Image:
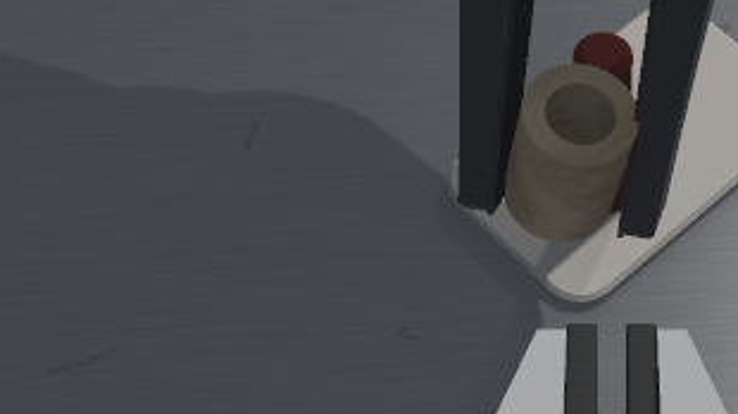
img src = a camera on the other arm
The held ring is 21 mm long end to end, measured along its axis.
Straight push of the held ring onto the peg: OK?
No. Swing the held ring's rear end 9° to the left and 2° further from the camera, pivoting on its lower end. Move the held ring 6.8 mm to the right and 25.8 mm further from the camera. Then slide it straight on.
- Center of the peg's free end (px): (603, 51)
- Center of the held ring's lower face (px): (557, 194)
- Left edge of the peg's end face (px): (582, 51)
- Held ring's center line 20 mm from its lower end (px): (579, 119)
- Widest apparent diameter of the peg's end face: 42 px
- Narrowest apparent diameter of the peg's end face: 34 px
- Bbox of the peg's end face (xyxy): [582, 34, 623, 68]
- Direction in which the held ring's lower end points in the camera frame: [-0.17, 0.40, 0.90]
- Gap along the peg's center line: 1.4 mm
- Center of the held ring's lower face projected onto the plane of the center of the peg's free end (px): (557, 199)
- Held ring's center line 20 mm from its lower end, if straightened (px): (555, 114)
